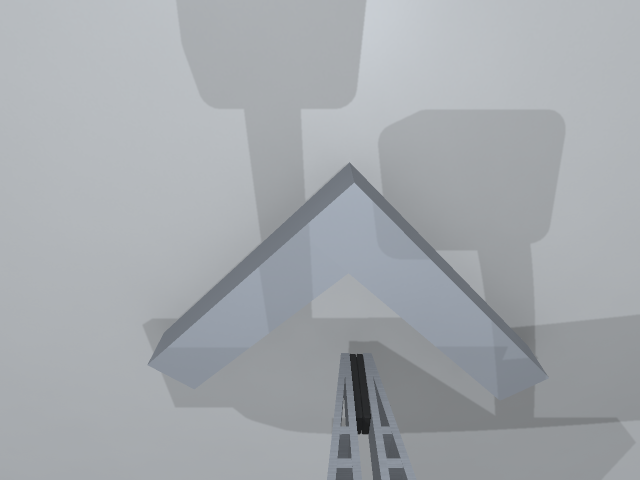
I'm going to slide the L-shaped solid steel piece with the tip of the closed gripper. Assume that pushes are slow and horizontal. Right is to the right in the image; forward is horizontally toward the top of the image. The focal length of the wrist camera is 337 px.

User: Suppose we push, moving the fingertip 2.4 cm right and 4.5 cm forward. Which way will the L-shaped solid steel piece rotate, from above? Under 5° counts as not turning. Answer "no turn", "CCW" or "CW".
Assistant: CCW
